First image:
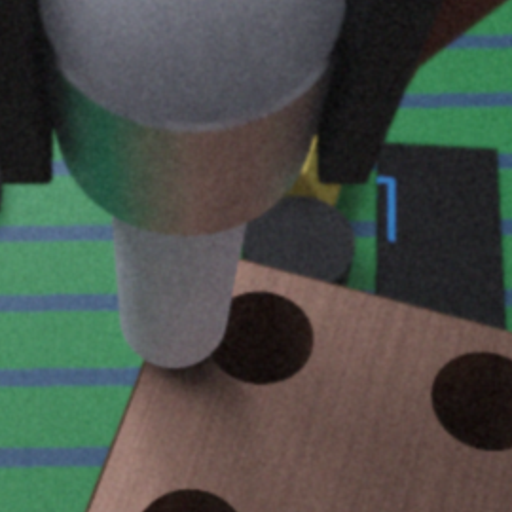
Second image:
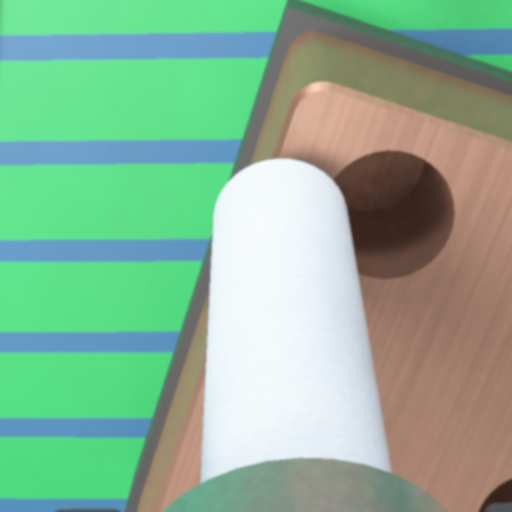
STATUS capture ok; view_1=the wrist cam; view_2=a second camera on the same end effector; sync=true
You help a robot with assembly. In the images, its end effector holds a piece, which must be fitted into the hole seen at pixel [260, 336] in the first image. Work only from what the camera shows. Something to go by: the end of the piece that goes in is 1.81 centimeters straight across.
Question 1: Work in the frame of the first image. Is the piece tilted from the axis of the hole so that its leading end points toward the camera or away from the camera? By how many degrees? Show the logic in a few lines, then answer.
If it were straight, the piece would be seen about 30° from end-on
It's seen about 19° from end-on
Its back end leans 30 - 19 = 11° toward the camera, so its leading end points away from the camera
Answer: away, 11 degrees

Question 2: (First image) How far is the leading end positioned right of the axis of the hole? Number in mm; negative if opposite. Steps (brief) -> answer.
Leading end at (173, 318), hole at (260, 336)
Gap along the axis ≈ 4.7 mm
Pushed straight in, it lands at (173, 332)
Its miss has a component of 86.7 px left
Scale that way ≈ 5.76 px/mm
Offset = 86.7 / 5.76 = 15.1 mm
Answer: -15.1

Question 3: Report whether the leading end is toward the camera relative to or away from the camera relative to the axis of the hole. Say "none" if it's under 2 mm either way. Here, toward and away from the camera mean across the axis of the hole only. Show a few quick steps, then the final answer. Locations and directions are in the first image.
The first image: leading end at (173, 318), hole at (260, 336)
The second image: leading end at (280, 217), hole at (387, 216)
Let g be the gap along the axis, d the offset away from the first image's camera, and s the offset to the right in the first image
s ≈ -15.1 mm
In the first image it looks 1.6 mm out along the axis: 0.49 g + 0.87 d + 0.07 s = 1.6
In the second image it looks -4.3 mm out along the axis: 0.28 g - 0.89 d + 0.36 s = -4.3
Solving: g = 4.9 mm, d = 0.3 mm
Answer: none

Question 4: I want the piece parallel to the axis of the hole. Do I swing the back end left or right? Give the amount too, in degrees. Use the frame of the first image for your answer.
left, 2 degrees
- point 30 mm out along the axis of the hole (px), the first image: (271, 239)
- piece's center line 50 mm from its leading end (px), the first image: (180, 190)
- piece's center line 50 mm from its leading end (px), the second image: (293, 447)
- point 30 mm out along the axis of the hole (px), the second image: (409, 286)
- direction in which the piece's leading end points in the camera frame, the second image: [0.01, -0.56, 0.83]
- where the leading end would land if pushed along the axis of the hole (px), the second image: (280, 208)
